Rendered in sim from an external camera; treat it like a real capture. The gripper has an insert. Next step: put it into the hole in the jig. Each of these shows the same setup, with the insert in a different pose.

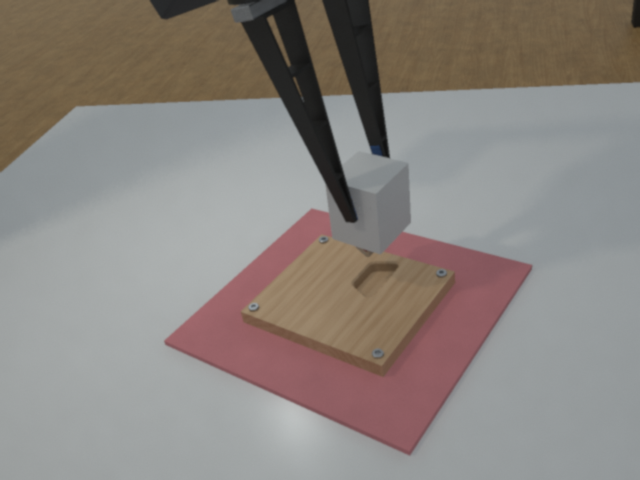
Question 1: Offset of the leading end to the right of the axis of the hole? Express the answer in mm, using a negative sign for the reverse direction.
2.1
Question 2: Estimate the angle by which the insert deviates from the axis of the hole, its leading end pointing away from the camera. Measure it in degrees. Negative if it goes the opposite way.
1.2
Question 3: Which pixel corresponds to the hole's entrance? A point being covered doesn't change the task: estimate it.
[373, 276]
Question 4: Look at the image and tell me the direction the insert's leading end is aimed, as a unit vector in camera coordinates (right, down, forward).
[0.11, 0.80, 0.59]

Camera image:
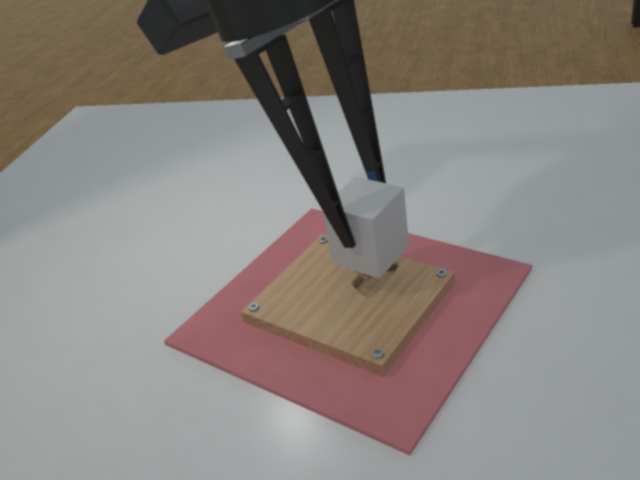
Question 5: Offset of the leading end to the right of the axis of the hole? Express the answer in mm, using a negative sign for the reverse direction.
0.0
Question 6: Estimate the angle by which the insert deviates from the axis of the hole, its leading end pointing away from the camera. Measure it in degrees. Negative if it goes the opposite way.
0.0
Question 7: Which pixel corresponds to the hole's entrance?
[373, 276]
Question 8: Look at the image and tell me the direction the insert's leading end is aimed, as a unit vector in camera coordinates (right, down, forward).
[0.15, 0.81, 0.57]

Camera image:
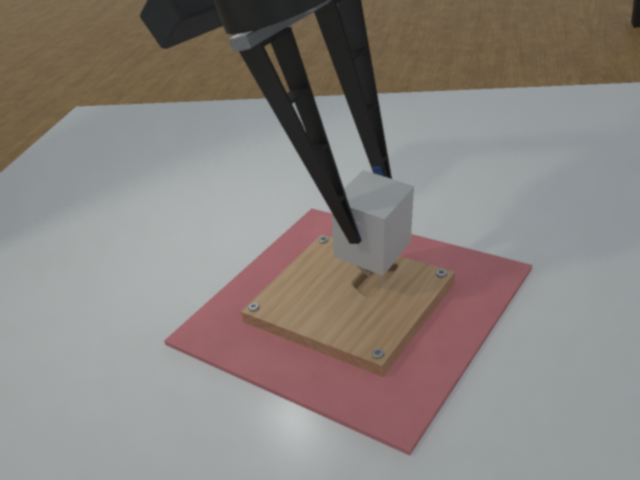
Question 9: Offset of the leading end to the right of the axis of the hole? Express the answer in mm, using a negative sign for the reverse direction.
0.6
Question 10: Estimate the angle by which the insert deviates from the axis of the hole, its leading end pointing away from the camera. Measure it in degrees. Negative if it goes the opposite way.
4.5
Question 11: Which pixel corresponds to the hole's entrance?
[373, 276]
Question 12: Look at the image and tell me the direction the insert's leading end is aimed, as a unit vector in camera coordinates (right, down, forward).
[0.04, 0.77, 0.64]

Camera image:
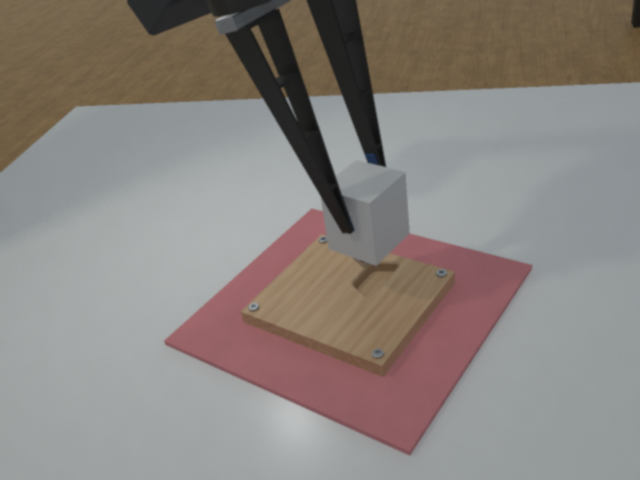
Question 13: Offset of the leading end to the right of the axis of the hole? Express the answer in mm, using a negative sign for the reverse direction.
0.1
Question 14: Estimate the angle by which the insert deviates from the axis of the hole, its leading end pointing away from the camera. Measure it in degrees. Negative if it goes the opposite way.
-0.3
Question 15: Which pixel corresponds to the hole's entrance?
[373, 276]
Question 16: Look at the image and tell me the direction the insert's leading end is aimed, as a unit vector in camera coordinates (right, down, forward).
[0.13, 0.81, 0.57]

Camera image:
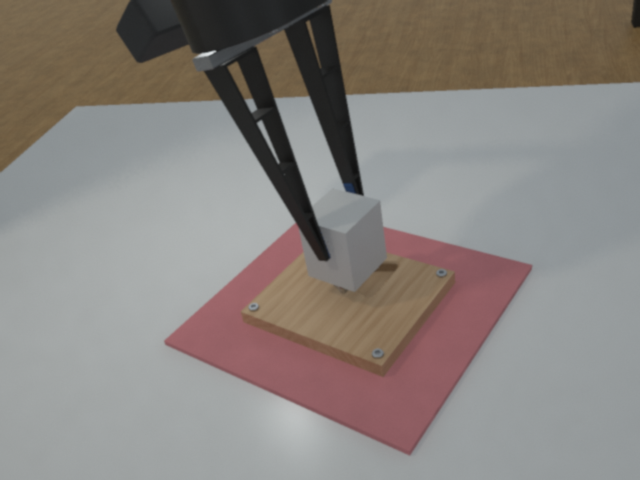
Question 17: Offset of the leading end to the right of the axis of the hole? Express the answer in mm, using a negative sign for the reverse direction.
-13.6
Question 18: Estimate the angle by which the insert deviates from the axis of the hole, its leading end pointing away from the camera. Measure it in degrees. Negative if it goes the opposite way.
0.1
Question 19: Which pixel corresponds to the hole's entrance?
[373, 276]
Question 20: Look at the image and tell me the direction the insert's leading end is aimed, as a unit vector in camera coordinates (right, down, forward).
[0.15, 0.81, 0.57]

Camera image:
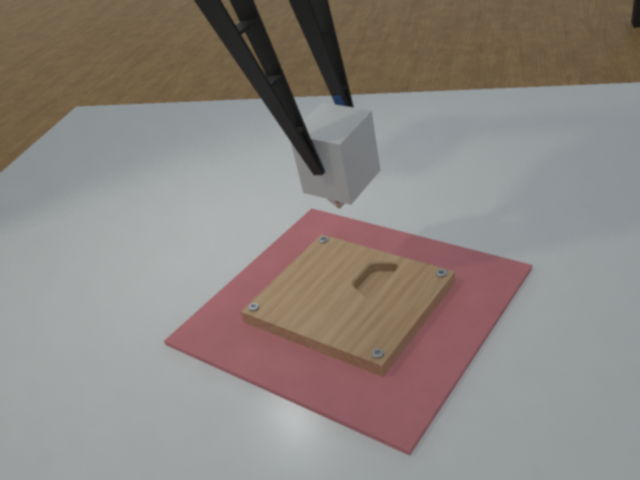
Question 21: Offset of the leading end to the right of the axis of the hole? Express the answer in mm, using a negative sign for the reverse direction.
-10.0
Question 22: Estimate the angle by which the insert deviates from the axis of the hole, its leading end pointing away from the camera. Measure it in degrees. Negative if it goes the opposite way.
5.3
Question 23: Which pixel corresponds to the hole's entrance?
[373, 276]
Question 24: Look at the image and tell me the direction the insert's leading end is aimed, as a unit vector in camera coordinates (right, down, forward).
[0.18, 0.75, 0.64]

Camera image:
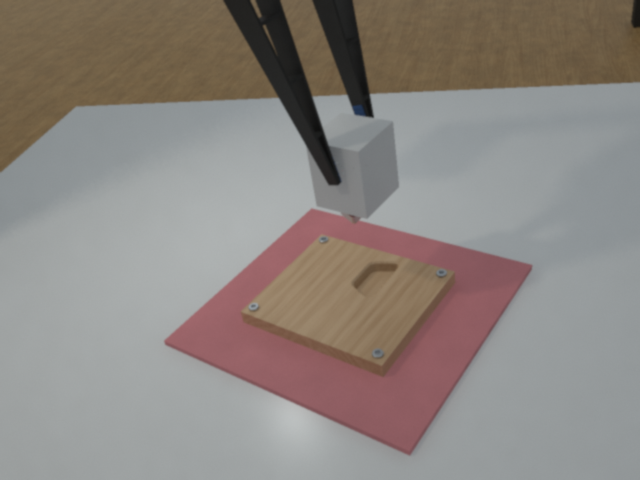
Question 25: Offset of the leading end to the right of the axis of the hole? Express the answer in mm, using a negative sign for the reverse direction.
-2.6
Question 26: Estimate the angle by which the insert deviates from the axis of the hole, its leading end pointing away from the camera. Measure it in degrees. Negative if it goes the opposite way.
0.0
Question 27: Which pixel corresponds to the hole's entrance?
[373, 276]
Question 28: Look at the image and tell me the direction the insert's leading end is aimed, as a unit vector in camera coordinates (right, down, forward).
[0.15, 0.81, 0.57]

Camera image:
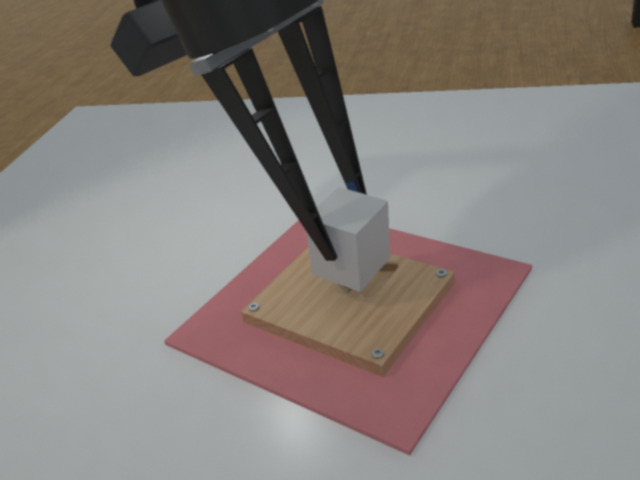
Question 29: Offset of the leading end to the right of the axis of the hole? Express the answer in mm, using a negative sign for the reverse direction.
-11.9
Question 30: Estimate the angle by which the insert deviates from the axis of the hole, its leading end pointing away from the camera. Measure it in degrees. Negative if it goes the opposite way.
2.0
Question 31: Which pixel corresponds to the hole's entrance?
[373, 276]
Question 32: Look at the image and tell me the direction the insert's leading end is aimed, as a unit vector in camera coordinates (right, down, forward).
[0.09, 0.79, 0.60]
